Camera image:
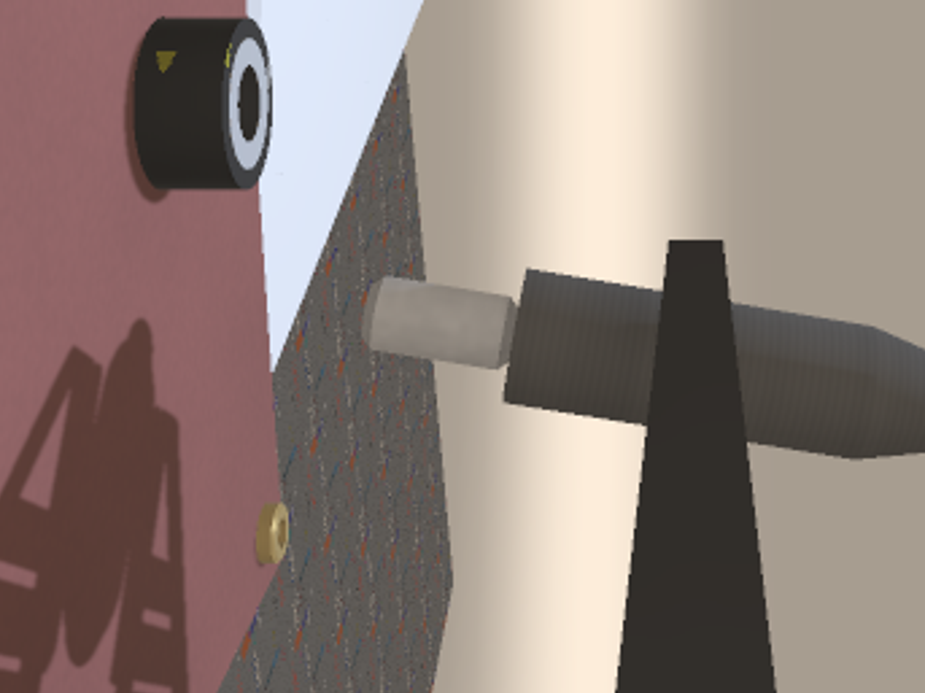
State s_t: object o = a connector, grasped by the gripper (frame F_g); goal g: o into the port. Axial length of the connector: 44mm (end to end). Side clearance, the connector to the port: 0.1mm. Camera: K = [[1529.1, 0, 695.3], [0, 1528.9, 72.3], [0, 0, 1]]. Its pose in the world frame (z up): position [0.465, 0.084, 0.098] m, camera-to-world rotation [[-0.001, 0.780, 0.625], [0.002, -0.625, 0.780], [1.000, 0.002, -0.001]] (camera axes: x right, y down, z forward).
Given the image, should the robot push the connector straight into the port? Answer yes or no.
No. Tilt the connector's rear end 10 degrees up in the image and 5 degrees toward the camera, pivoting on its tip. Shift the connector 15.3 mm up in the image. Then guide it straight in.

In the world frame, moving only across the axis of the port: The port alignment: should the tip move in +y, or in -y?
+y

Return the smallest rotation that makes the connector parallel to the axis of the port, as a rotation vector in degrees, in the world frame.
[-3, -10, 0]

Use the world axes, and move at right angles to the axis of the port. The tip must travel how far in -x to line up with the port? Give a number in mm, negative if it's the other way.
11.3

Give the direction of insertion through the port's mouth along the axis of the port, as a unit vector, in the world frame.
[0.00, 0.00, -1.00]

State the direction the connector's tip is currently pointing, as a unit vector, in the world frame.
[-0.17, 0.06, -0.98]
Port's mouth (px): (248, 103)
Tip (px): (367, 310)
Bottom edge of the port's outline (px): (247, 142)
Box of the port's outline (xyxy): [237, 65, 259, 141]
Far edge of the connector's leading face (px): (370, 308)
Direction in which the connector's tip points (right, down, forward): [-0.98, -0.17, -0.06]
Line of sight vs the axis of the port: 74 degrees
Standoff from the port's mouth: 9.1 mm
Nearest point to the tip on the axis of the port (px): (370, 103)
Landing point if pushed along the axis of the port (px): (244, 310)
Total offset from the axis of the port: 15.3 mm
